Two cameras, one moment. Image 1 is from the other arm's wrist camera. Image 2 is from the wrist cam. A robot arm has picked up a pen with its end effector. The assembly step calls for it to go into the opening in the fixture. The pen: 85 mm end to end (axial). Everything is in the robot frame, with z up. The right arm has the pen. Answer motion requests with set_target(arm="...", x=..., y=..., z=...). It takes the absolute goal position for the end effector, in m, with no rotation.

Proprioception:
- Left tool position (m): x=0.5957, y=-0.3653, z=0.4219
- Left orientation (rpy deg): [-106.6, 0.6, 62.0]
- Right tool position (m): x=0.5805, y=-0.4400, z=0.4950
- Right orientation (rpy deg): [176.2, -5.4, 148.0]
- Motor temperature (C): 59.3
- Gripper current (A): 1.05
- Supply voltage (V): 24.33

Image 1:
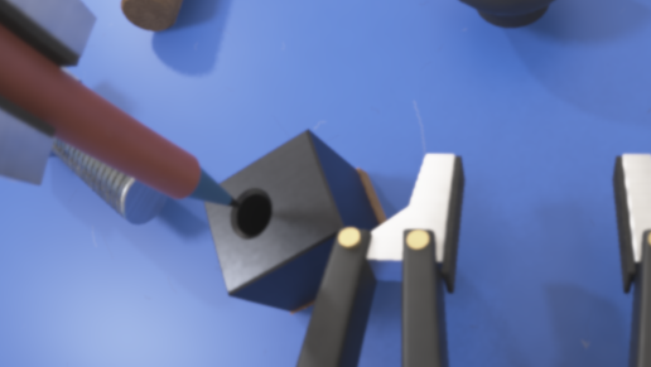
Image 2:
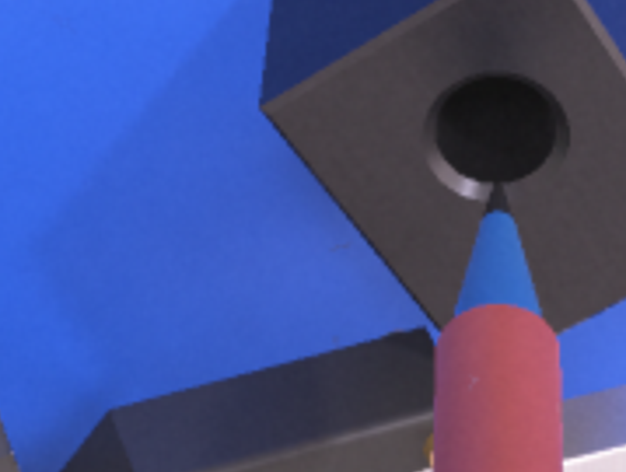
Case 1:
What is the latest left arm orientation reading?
[-106.6, 0.6, 62.0]
